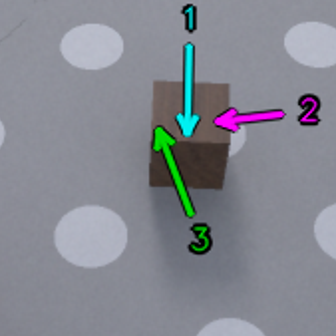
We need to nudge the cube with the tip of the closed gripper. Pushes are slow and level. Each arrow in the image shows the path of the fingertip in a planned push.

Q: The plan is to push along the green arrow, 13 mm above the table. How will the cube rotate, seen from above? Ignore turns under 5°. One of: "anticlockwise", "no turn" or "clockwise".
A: clockwise
